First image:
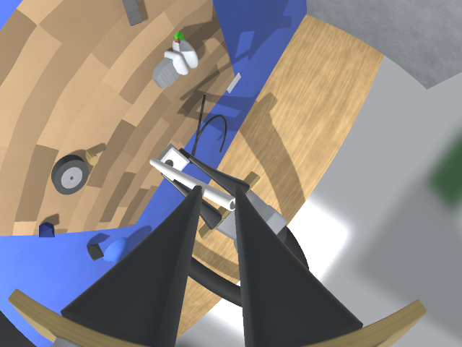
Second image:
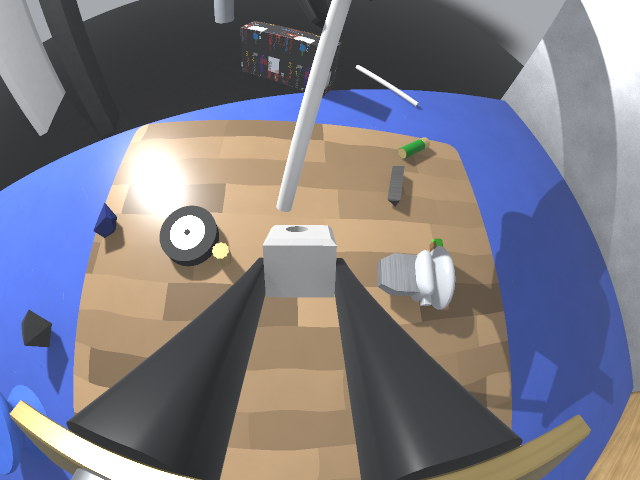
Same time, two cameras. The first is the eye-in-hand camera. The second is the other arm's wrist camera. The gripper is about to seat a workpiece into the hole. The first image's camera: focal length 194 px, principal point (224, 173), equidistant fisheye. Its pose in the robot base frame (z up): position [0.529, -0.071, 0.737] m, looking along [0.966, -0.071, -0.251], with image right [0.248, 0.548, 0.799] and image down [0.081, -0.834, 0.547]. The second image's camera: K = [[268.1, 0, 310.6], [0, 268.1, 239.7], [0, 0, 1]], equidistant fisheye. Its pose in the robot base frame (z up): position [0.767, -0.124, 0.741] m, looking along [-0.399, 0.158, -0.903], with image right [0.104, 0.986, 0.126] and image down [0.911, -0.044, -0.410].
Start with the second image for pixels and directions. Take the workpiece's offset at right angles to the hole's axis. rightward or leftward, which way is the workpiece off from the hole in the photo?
leftward
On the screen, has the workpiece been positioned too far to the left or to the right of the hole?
It has been positioned too far to the left.
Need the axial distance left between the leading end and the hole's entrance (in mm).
6.6 mm
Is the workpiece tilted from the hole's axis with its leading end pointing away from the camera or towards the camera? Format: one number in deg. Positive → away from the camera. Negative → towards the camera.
17
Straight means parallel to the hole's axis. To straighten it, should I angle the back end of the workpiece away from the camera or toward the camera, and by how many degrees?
Away from the camera, 17 degrees
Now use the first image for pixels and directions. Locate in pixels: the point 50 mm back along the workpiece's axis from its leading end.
(174, 173)
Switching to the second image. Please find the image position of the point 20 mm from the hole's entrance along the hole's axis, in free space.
(296, 185)
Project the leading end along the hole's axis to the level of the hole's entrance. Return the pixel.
(284, 220)
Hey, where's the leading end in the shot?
(283, 208)
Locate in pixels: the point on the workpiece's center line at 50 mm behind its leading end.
(308, 112)
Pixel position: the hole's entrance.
(296, 229)
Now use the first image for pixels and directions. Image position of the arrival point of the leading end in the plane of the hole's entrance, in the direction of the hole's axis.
(153, 160)
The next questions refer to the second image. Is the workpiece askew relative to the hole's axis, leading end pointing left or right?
Left
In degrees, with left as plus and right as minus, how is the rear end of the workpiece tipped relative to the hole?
-13°
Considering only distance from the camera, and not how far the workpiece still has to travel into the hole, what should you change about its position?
Move it closer to the camera
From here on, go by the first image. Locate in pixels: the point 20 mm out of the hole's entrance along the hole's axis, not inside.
(170, 169)
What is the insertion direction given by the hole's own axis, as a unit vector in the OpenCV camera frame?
[-0.35, -0.31, 0.88]
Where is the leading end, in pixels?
(153, 161)
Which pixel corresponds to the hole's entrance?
(169, 164)
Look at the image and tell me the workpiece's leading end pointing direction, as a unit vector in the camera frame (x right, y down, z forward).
[-0.66, -0.25, 0.70]
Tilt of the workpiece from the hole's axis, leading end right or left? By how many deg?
Left, 21 degrees
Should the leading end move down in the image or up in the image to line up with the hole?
Down
